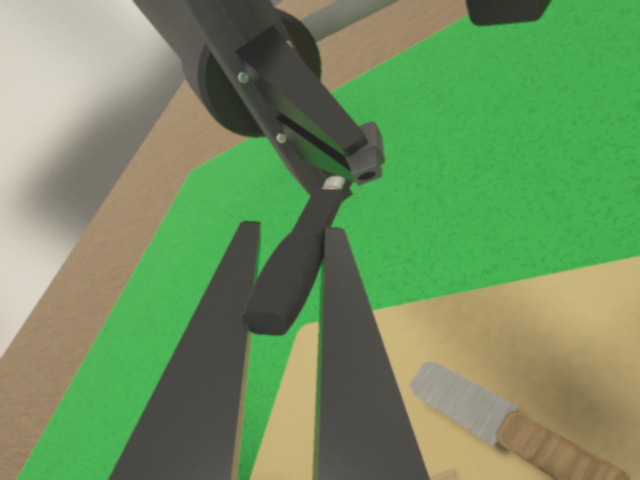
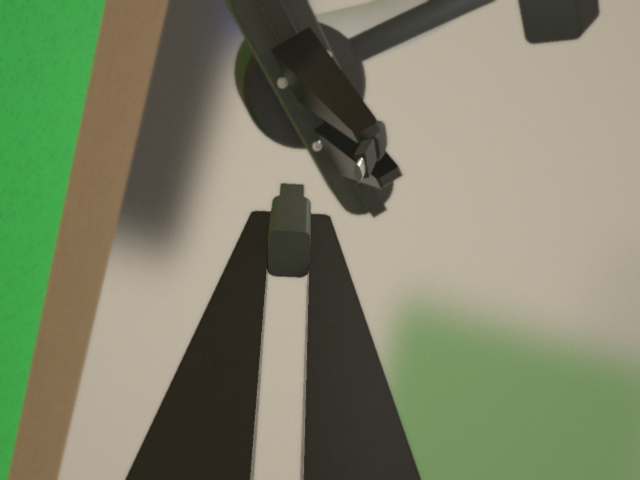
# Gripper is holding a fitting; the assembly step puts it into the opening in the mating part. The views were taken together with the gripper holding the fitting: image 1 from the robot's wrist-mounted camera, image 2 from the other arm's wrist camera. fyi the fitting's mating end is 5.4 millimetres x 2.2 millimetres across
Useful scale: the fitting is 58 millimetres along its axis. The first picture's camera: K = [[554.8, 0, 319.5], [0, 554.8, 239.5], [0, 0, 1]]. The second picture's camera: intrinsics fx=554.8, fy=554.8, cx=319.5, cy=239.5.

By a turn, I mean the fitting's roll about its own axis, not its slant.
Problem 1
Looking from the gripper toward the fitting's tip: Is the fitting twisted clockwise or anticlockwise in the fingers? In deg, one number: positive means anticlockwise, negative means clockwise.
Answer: 14
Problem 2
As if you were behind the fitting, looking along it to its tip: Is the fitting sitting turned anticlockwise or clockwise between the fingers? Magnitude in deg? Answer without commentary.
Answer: Anticlockwise, 14°
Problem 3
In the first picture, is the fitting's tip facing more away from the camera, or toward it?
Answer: Away
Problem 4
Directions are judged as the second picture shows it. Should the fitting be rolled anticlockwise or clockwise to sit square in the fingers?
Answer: Anticlockwise
